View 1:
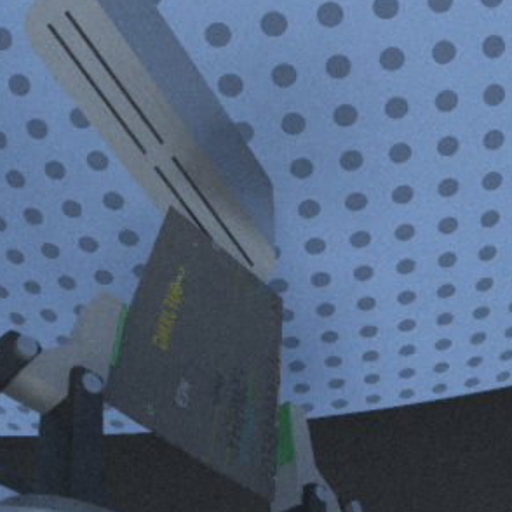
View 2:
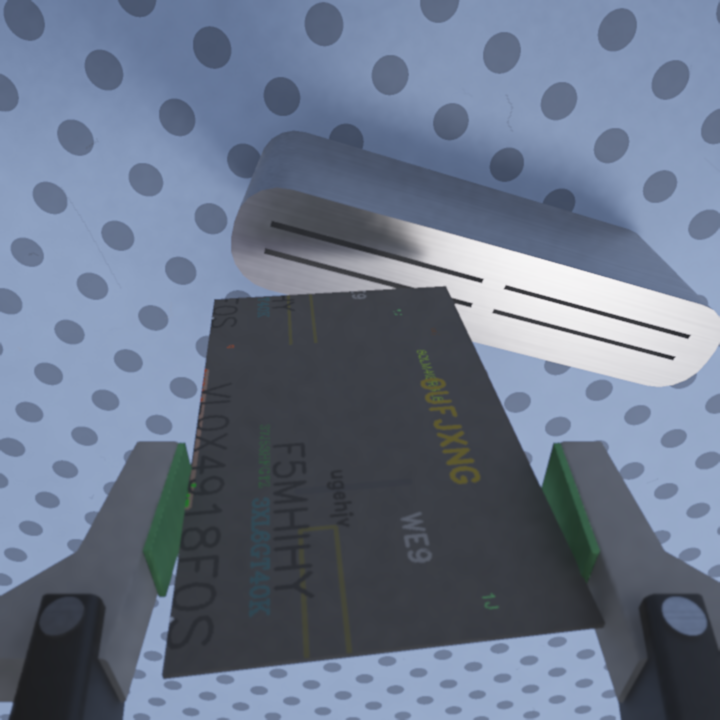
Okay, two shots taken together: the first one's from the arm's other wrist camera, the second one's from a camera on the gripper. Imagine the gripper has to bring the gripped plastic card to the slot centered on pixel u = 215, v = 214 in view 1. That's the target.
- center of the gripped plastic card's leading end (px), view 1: [228, 254]
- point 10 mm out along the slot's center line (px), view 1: [213, 231]
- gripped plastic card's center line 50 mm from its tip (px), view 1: [210, 351]
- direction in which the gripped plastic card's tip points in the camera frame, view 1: [0.08, -0.52, 0.85]
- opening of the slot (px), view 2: [371, 279]
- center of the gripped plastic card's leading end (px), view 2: [332, 293]
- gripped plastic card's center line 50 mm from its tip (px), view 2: [357, 443]
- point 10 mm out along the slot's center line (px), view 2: [372, 298]
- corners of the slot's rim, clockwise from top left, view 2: [268, 248], [470, 302], [468, 307], [266, 254]
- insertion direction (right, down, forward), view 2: [-0.01, -0.56, 0.83]
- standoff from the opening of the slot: 12.1 mm
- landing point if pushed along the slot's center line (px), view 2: [333, 270]
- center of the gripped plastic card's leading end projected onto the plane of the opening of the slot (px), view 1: [230, 233]

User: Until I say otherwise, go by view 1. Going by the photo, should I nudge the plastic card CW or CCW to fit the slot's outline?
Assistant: Nudge it 17° CW.

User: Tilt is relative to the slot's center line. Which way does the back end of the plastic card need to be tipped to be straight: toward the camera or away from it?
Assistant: The back end needs to be tipped away from the camera.

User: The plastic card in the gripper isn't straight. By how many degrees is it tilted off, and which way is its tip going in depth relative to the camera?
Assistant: 5°, tip away from the camera

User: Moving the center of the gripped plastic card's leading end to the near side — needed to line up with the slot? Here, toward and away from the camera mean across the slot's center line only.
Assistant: yes

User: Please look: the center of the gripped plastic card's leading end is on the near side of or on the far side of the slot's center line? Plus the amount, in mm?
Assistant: far side, 7.7 mm

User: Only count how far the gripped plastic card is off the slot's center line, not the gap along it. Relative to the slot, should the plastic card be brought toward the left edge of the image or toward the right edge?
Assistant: It should be brought toward the left edge.

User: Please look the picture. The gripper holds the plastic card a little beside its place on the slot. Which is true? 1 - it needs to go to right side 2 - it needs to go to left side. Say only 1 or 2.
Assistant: 2

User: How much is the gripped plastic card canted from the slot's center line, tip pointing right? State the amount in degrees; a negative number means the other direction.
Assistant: 4

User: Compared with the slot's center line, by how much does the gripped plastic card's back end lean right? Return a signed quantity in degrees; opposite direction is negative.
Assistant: -4

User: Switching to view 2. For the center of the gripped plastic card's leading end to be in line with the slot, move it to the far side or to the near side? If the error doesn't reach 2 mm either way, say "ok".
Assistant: far side

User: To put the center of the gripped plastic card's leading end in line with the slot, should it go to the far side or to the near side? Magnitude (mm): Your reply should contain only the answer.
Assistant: far side, 2.5 mm
